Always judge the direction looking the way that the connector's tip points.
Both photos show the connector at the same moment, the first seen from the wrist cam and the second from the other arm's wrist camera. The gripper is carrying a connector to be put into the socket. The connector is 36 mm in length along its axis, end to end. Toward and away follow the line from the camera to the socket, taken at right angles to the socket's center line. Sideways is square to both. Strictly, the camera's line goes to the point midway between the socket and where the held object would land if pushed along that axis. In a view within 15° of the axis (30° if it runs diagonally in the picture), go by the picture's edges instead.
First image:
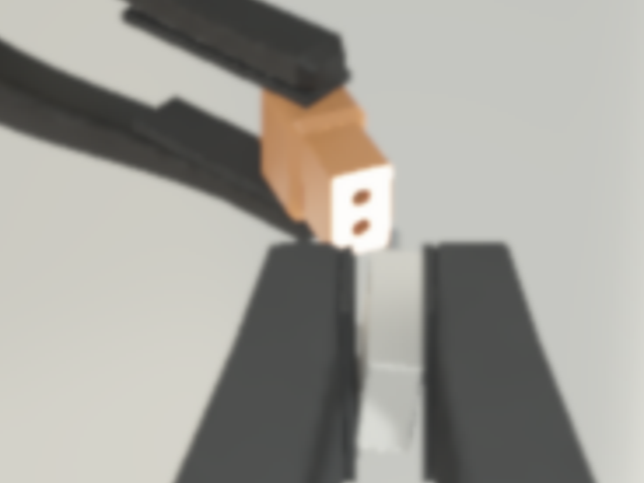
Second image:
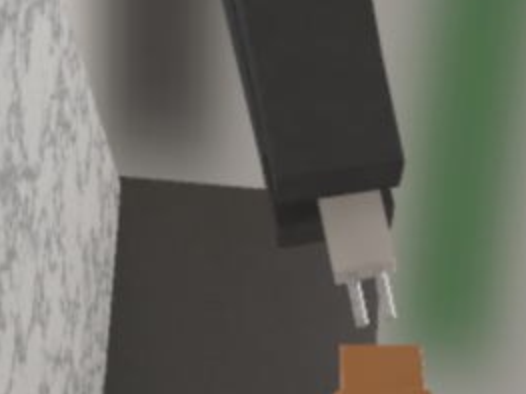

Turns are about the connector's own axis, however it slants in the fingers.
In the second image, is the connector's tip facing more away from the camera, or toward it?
toward

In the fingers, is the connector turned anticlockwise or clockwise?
clockwise
